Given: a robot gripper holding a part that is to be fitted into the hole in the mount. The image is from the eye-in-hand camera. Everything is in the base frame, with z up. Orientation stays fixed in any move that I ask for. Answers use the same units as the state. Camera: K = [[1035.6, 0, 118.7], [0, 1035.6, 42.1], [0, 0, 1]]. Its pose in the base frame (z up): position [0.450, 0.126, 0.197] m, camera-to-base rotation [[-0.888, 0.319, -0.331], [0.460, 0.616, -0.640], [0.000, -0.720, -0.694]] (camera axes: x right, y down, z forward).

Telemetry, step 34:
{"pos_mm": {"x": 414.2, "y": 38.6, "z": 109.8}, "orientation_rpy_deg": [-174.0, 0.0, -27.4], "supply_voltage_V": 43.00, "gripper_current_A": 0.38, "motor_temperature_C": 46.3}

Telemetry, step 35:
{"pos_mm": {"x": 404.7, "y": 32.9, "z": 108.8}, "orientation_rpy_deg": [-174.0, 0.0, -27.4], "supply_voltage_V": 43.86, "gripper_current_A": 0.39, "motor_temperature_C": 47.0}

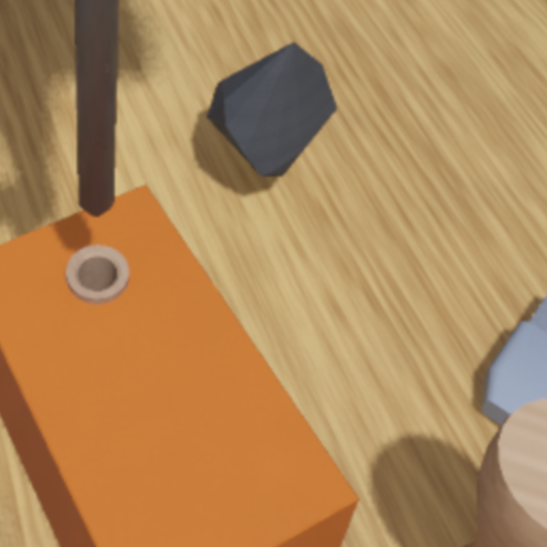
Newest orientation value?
[-174.0, 0.0, -27.4]
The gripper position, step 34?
{"x": 414.2, "y": 38.6, "z": 109.8}
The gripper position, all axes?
{"x": 404.7, "y": 32.9, "z": 108.8}
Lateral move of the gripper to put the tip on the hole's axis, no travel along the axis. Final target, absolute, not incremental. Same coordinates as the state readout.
{"x": 404.7, "y": 32.8, "z": 108.8}
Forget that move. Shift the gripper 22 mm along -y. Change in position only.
{"x": 0.0, "y": -22.0, "z": 0.0}
